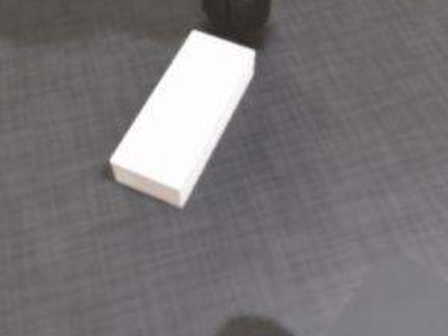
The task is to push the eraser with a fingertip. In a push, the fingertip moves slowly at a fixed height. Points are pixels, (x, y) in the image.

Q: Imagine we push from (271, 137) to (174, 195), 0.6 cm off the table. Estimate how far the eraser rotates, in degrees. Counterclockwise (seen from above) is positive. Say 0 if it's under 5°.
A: -20
